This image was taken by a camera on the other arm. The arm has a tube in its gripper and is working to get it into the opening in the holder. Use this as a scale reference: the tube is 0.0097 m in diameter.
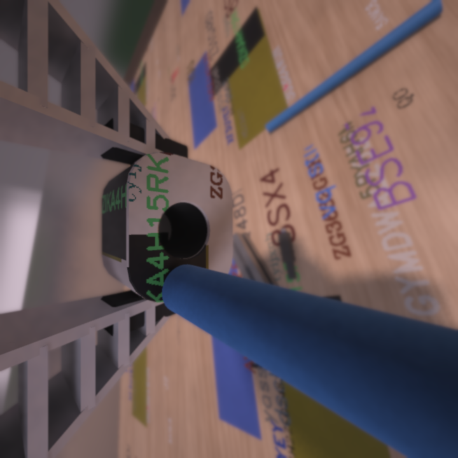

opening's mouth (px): (186, 230)
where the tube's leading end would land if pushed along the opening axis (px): (177, 285)
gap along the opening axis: 2.6 mm
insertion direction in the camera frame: [-0.69, 0.00, 0.72]
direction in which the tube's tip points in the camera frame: [-0.69, 0.00, 0.72]
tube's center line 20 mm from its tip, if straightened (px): (262, 320)
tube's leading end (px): (184, 287)
